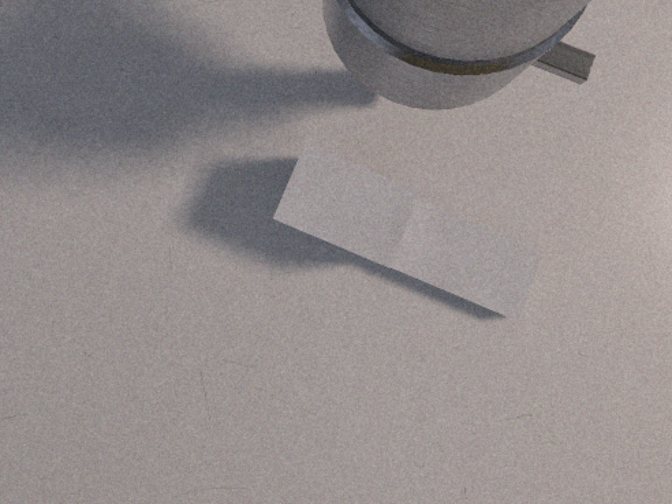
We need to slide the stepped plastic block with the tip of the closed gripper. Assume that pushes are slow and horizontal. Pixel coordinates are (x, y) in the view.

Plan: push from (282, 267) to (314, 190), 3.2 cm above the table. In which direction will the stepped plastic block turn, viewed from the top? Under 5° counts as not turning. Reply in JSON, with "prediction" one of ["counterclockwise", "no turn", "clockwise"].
{"prediction": "clockwise"}
